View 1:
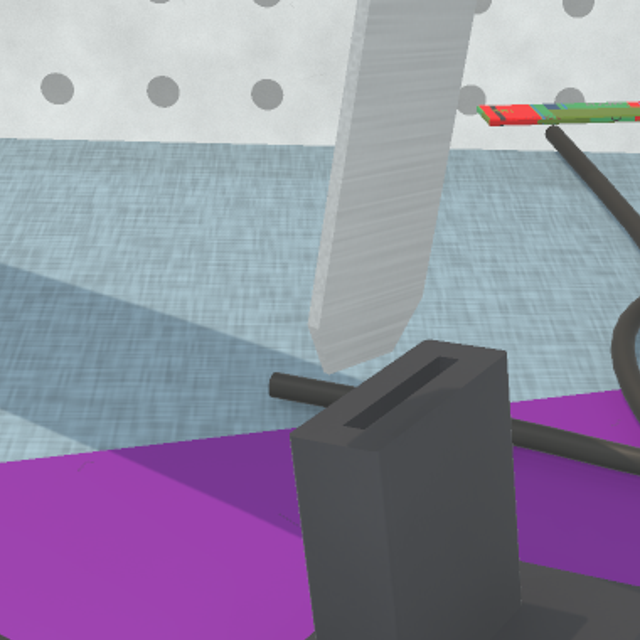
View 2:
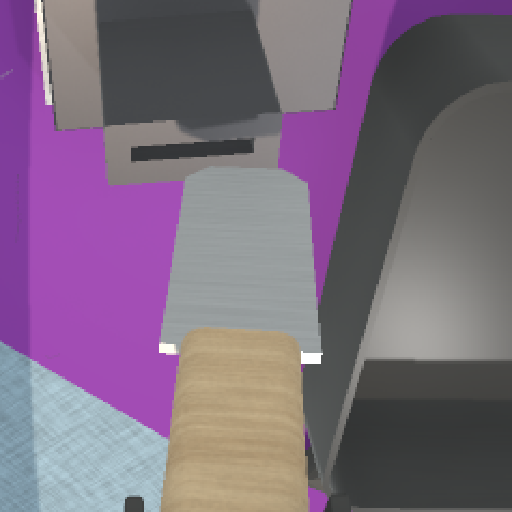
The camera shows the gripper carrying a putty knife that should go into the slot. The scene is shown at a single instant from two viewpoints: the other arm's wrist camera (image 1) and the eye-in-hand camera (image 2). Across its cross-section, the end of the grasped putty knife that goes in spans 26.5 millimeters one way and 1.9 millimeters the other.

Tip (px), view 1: [359, 361]
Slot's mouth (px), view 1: [403, 391]
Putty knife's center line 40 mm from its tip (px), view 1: [405, 88]
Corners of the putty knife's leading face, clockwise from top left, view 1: [323, 372], [387, 349], [392, 351], [329, 374]
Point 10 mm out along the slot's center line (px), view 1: [397, 330]
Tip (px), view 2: [246, 169]
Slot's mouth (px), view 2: [192, 150]
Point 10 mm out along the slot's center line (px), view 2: [196, 175]
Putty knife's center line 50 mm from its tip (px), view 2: [241, 279]
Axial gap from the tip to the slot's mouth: 9.2 mm
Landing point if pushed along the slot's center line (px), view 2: [240, 146]
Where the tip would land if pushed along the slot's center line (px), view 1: [365, 419]
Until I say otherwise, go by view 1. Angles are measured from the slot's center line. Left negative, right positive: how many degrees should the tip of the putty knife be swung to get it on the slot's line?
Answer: 15°
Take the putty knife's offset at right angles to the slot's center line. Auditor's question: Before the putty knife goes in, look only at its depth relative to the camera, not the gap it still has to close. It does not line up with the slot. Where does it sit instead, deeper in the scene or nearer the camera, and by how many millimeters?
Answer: Nearer the camera, 9.3 mm
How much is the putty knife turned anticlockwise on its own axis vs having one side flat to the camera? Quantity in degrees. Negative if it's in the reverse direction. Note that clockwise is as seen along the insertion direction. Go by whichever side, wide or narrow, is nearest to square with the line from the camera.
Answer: -32
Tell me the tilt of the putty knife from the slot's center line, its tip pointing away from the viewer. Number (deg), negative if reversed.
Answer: -1
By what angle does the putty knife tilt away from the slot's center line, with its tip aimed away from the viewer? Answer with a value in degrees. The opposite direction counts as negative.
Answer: -1
